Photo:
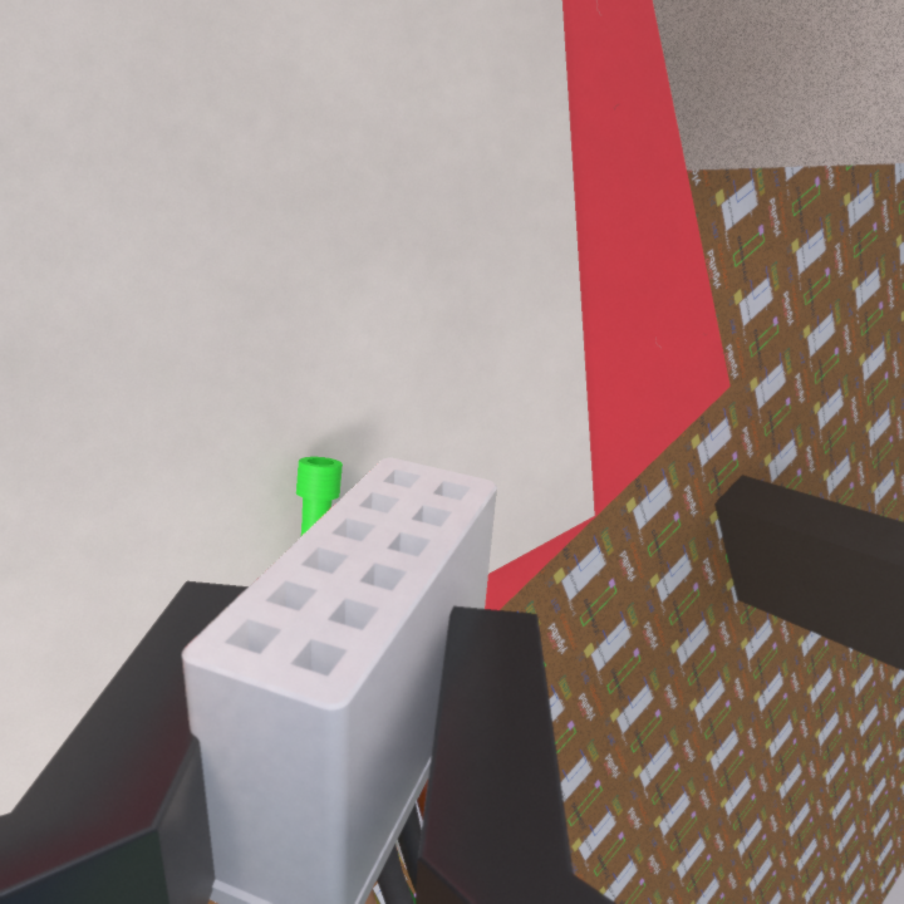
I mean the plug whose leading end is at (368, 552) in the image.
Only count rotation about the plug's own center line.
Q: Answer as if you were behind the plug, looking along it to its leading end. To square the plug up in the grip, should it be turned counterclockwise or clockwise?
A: clockwise

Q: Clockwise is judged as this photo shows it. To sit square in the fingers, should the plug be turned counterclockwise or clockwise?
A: counterclockwise
